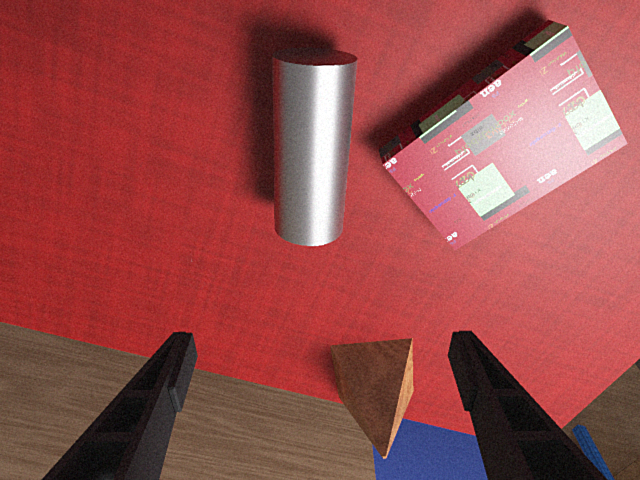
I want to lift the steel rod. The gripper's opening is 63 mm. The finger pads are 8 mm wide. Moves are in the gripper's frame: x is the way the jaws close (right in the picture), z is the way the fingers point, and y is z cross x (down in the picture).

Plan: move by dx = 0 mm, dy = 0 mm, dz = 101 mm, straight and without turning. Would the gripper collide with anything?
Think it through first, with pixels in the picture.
Path of the gripper's tip: (322, 343) to (321, 170)
Height above the table: 138 mm to 37 mm
Nothing is in the way.
Answer: No.

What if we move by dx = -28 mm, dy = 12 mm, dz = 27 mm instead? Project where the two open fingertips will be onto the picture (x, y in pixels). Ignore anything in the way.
(131, 306) and (333, 305)

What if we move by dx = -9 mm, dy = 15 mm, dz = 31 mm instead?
(197, 306) and (391, 305)

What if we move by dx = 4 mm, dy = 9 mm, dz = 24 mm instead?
(232, 307) and (439, 306)

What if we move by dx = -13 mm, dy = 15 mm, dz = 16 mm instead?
(172, 339) and (384, 339)

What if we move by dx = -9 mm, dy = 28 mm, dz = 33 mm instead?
(206, 331) and (389, 330)

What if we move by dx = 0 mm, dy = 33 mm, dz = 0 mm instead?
(214, 425) and (431, 424)

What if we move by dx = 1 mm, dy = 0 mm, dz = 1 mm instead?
(200, 342) and (452, 341)

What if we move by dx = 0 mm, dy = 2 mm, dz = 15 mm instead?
(209, 308) and (435, 307)
